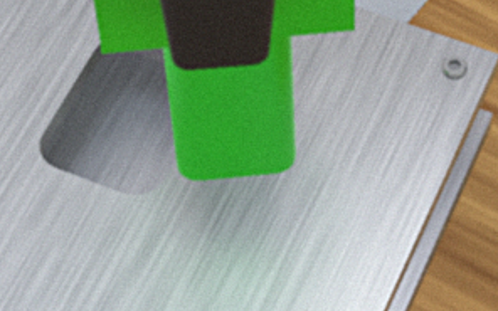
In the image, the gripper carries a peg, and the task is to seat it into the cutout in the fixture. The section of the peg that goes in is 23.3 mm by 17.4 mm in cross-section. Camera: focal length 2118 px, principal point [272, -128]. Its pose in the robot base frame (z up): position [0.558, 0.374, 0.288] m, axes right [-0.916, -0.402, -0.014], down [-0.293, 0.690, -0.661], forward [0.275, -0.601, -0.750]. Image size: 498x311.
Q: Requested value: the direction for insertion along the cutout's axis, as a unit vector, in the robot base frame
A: [0.00, 0.00, -1.00]
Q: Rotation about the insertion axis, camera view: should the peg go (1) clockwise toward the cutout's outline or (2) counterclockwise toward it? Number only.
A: 1
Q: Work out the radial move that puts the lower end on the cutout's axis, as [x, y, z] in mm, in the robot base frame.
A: [17.6, 0.4, 0.0]
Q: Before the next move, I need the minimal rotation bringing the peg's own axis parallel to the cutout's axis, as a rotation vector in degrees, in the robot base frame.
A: [2, 0, 0]
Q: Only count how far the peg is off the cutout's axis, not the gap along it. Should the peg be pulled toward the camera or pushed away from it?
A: pushed
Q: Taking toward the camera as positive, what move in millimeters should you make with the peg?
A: -8.3 mm
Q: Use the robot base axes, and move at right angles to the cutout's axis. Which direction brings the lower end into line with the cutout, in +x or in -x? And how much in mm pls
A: +x, 17.6 mm
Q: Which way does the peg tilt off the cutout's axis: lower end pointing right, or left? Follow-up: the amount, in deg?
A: right, 1 degree
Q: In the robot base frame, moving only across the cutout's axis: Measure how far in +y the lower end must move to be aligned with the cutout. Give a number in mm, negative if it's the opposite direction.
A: +0.4
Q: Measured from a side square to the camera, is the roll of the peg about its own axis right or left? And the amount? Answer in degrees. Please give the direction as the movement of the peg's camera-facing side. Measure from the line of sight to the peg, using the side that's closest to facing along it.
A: right, 1 degree
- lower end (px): [231, 110]
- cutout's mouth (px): [128, 113]
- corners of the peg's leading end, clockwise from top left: [168, 51], [282, 40], [298, 171], [178, 183]
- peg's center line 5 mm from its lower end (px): [230, 91]
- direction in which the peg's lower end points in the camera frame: [0.03, 0.64, 0.77]
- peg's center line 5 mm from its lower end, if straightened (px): [230, 90]
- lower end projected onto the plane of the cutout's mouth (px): [233, 149]
